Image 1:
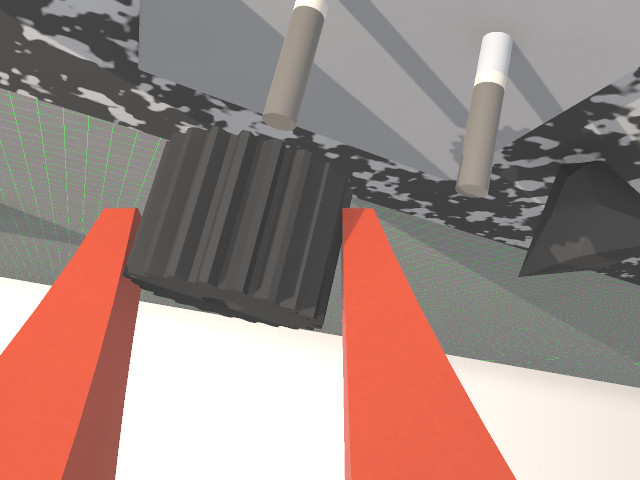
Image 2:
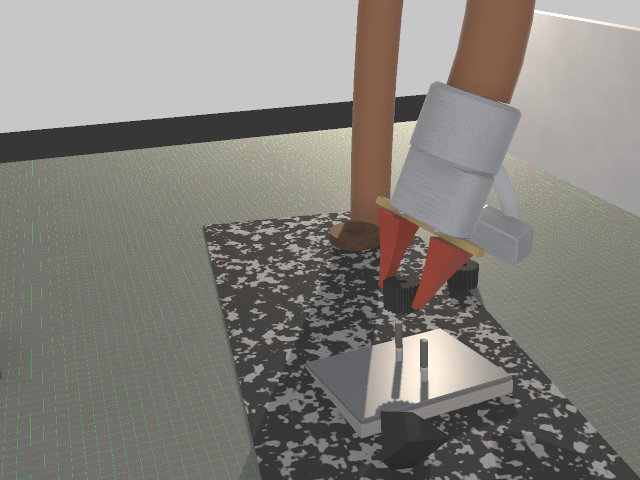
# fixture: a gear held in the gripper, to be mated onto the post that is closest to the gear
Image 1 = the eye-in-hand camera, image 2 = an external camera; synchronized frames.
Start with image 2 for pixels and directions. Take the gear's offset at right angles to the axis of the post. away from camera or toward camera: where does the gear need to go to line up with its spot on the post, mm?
toward camera, 3.2 mm
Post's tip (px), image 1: (279, 122)
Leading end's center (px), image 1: (260, 174)
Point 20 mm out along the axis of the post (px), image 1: (247, 235)
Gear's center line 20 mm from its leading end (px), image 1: (225, 301)
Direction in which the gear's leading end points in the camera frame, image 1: [0.22, -0.94, 0.27]
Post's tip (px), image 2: (398, 322)
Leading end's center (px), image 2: (402, 306)
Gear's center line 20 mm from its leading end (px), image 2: (402, 282)
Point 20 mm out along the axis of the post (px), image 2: (398, 297)
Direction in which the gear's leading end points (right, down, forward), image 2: [0.05, 0.95, 0.31]
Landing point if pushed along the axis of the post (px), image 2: (402, 320)
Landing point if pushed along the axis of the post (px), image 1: (278, 108)
